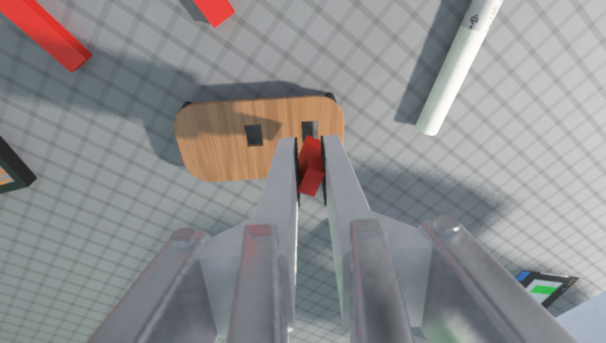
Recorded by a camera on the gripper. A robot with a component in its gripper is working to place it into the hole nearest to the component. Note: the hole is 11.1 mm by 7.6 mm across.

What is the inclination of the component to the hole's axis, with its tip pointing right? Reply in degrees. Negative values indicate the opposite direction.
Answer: 2
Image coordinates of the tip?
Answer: (309, 147)
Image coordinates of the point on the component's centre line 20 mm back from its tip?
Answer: (310, 166)
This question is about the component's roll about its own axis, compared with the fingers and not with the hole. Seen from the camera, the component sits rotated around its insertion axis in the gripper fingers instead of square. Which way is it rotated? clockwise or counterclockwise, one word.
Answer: clockwise
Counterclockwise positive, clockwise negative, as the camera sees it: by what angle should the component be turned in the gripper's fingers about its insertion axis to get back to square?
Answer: 23°
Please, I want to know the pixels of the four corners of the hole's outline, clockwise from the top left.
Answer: (301, 121), (317, 120), (318, 142), (302, 143)
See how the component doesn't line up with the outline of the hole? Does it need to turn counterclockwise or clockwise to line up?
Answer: counterclockwise
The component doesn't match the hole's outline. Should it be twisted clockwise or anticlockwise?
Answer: anticlockwise
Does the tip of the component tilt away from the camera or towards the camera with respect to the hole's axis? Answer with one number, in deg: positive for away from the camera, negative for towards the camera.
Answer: 9
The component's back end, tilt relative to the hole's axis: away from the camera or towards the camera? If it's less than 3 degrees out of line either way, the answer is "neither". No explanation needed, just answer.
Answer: towards
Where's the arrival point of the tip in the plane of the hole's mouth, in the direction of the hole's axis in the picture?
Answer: (307, 135)
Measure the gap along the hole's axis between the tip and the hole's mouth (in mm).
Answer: 11.5
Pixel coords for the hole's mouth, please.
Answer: (309, 132)
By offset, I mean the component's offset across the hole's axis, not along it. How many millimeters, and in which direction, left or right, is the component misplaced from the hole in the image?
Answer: 1.5 mm, left
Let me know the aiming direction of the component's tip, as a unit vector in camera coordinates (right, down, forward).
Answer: [0.00, -0.42, 0.91]
